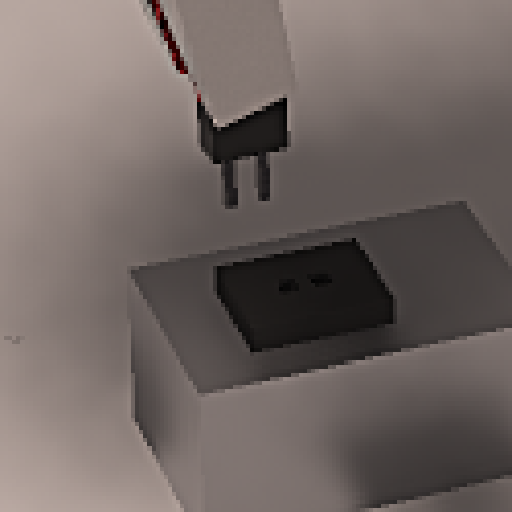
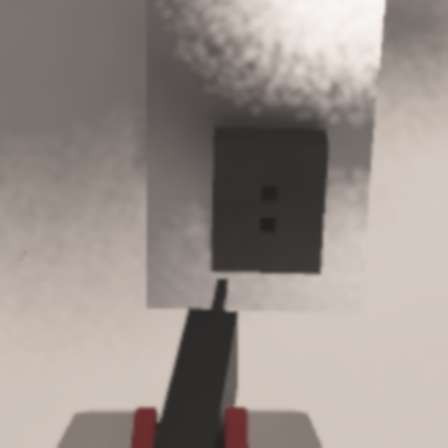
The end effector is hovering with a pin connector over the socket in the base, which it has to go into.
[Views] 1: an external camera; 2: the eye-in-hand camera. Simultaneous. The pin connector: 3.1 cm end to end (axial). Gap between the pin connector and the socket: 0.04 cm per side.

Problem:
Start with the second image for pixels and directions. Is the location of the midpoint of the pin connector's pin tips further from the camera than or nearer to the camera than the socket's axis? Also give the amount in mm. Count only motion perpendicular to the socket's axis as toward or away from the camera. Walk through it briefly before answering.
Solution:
The second image: tip at (223, 299), socket at (268, 209)
The first image: tip at (247, 201), socket at (304, 282)
Let g be the gap along the axis, d the offset away from the second image's camera, and s the offset to the right in the second image
s ≈ -6.5 mm
In the second image it looks 11.0 mm out along the axis: 0.55 g + 0.83 d + 0.04 s = 11.0
In the first image it looks 11.6 mm out along the axis: 0.82 g - 0.21 d - 0.53 s = 11.6
Solving: g = 11.5 mm, d = 6.0 mm
Answer: further, 6.0 mm

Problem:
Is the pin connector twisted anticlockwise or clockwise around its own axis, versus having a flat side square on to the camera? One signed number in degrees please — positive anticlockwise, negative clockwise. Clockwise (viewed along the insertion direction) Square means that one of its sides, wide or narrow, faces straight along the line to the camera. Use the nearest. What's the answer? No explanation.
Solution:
+10

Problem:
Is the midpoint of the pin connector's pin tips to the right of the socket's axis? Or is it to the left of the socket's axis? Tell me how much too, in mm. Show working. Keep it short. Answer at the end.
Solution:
Tip at (223, 299), socket at (268, 209)
Gap along the axis ≈ 11.5 mm
Pushed straight in, it lands at (224, 246)
Its miss has a component of 44.9 px to the left
Scale that way ≈ 6.91 px/mm
Offset = 44.9 / 6.91 = 6.5 mm
Answer: left, 6.5 mm
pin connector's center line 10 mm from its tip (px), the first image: (243, 138)
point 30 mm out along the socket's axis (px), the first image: (302, 105)
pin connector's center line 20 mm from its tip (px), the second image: (198, 421)
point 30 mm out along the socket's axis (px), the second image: (278, 367)
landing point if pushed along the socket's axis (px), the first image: (249, 268)

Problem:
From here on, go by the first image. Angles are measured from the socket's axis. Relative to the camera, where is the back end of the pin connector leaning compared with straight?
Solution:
Away from the camera

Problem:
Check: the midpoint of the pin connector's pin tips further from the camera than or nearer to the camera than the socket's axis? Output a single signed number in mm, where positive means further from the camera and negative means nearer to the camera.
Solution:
+3.9
